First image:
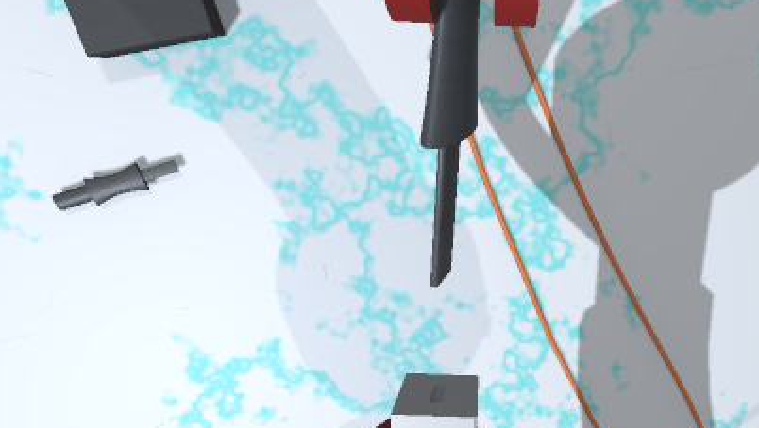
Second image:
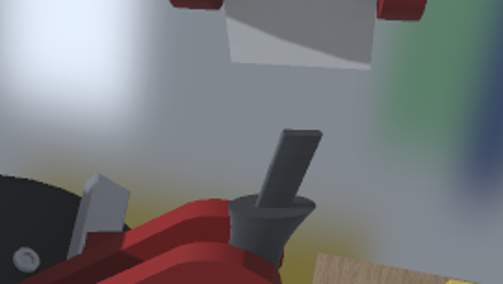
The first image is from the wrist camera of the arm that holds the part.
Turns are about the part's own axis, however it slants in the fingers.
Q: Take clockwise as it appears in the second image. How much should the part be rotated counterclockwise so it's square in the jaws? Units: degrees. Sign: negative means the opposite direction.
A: -15

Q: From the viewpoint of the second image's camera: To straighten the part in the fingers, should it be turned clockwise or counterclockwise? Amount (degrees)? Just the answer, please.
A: clockwise, 15 degrees

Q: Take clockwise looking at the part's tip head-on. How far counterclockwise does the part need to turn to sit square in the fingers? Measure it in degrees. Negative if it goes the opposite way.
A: -15
